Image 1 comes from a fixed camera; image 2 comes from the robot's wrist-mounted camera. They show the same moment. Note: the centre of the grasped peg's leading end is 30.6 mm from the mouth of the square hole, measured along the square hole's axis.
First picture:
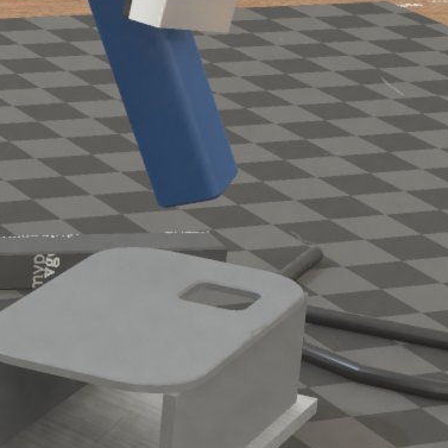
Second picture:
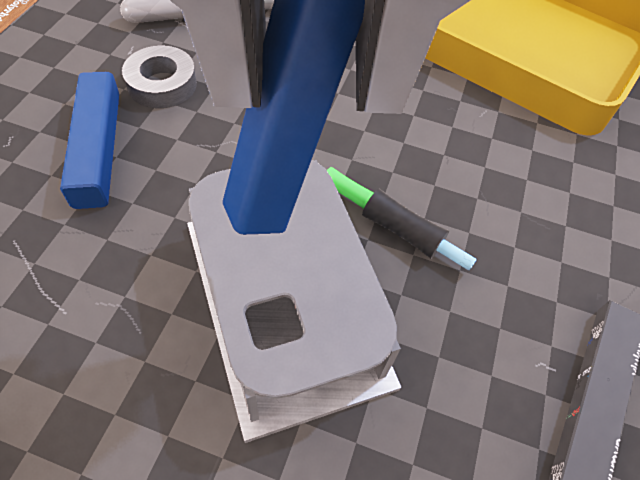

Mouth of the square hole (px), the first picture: [220, 294]
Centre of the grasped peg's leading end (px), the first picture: [199, 191]
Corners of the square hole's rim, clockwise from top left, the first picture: [174, 297], [201, 279], [265, 292], [240, 311]
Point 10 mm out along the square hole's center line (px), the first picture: [224, 255]
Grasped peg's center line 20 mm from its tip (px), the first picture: [172, 110]
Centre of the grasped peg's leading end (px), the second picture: [253, 217]
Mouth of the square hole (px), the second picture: [274, 320]
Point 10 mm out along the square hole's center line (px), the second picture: [273, 307]
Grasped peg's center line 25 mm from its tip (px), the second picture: [275, 145]
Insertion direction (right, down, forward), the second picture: [-0.06, 0.54, 0.84]
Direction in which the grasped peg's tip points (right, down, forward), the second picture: [-0.31, 0.73, 0.61]
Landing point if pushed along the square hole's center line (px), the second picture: [257, 269]
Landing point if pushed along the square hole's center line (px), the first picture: [188, 318]

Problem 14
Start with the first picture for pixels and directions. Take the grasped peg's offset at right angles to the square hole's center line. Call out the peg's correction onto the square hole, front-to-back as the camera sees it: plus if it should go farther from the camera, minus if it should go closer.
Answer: +19 mm

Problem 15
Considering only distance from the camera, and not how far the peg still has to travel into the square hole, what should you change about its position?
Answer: Move it farther from the camera

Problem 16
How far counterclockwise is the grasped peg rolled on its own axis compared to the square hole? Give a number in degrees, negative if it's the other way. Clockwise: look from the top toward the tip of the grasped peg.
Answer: +2

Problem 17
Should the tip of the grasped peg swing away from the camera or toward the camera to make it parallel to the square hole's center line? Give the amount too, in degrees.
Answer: 4 deg toward

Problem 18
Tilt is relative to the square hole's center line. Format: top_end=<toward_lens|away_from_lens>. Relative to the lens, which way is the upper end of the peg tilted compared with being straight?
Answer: top_end=toward_lens

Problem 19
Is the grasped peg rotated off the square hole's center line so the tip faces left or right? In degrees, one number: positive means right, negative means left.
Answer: +22

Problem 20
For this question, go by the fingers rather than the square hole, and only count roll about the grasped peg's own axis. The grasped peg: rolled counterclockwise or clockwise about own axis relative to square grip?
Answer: Counterclockwise

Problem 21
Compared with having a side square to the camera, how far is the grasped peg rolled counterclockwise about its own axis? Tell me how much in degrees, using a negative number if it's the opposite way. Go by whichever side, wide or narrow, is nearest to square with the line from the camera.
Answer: -26

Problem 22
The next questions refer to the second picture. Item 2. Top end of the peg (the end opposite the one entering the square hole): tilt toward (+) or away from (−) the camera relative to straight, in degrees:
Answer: -16°

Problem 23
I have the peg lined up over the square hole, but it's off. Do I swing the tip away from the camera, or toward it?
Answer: Away from the camera.

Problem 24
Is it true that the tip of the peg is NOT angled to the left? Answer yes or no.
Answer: no

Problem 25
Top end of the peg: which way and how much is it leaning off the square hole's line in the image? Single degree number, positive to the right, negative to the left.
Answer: 17°

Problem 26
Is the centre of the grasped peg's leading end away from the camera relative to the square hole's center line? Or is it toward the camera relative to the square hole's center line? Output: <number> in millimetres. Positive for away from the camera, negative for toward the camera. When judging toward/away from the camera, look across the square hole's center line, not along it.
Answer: +19

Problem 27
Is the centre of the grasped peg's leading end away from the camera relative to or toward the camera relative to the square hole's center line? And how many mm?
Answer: 19 mm away
